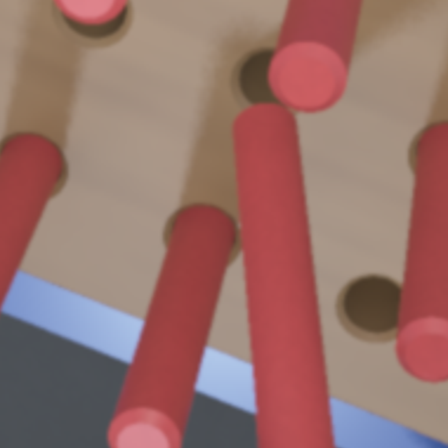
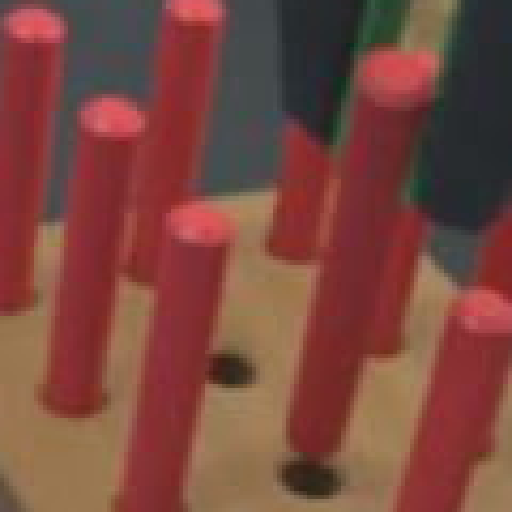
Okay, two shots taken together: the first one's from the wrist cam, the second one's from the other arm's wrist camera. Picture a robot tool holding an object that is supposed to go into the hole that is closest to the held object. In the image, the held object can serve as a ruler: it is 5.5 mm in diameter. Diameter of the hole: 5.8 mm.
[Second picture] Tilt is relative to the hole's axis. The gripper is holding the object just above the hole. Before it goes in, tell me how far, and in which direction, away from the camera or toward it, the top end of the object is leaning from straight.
21.0 degrees, toward the camera
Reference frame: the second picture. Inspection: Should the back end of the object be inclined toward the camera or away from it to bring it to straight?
The back end should be inclined 21.0° away from the camera.
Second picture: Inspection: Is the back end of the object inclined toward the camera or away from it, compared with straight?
The back end is inclined 21.0° toward the camera.
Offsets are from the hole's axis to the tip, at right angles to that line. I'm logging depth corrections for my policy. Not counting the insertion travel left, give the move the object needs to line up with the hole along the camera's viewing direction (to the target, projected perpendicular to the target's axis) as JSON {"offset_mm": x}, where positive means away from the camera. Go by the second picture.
{"offset_mm": 0.9}
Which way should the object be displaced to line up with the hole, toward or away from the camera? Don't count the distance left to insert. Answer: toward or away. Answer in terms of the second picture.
away
